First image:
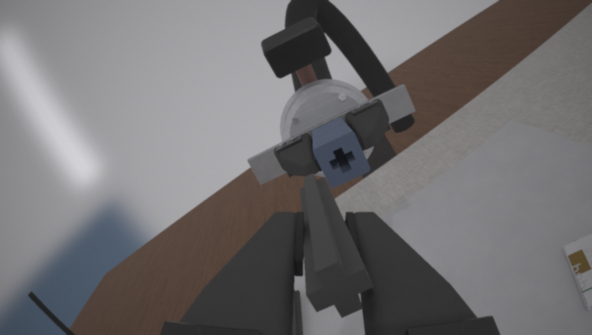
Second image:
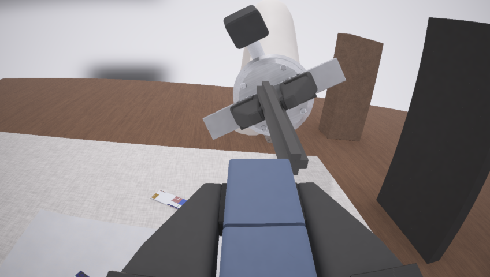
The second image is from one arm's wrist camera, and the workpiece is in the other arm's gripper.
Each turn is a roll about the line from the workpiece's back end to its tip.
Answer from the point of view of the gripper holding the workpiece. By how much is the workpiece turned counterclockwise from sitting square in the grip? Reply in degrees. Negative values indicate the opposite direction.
27
